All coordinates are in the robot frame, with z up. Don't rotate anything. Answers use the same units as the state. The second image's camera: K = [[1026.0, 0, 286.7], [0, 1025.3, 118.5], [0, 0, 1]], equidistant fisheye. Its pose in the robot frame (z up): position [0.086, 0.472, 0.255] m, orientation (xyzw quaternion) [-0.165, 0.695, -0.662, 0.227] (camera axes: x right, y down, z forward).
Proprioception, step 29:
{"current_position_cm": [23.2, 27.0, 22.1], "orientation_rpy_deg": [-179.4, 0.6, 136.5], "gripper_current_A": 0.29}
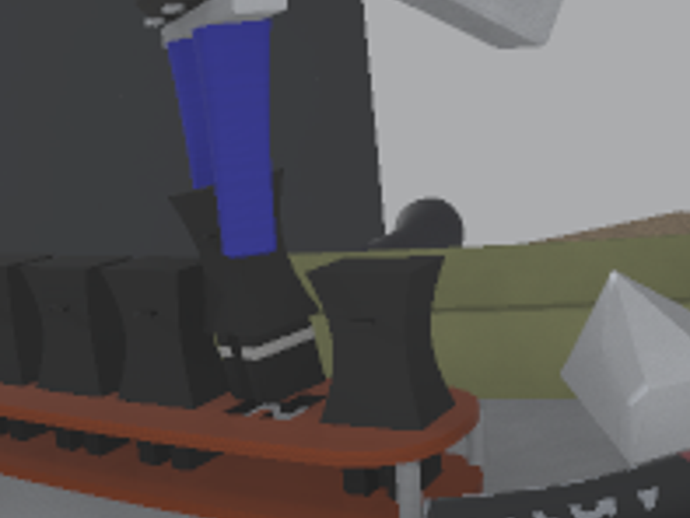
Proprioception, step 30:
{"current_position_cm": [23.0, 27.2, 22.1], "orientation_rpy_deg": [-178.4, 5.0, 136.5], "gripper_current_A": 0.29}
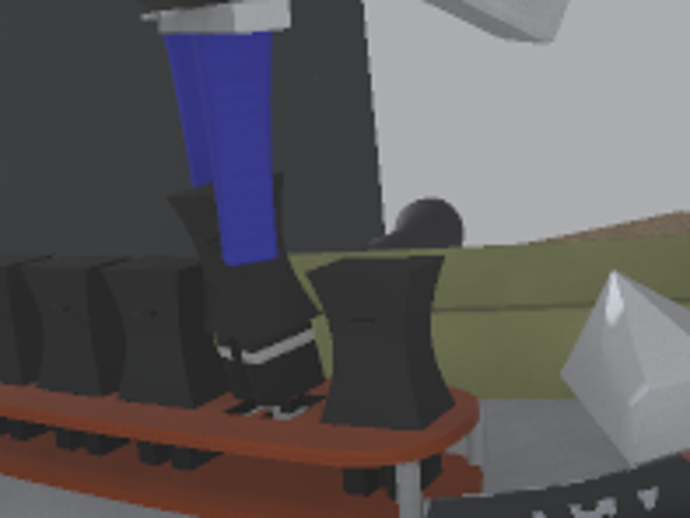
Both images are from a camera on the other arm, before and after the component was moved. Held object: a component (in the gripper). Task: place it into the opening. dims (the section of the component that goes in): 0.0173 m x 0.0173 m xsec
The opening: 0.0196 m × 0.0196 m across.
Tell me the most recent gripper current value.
0.29 A
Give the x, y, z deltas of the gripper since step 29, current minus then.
[-0.2, 0.2, 0.0]
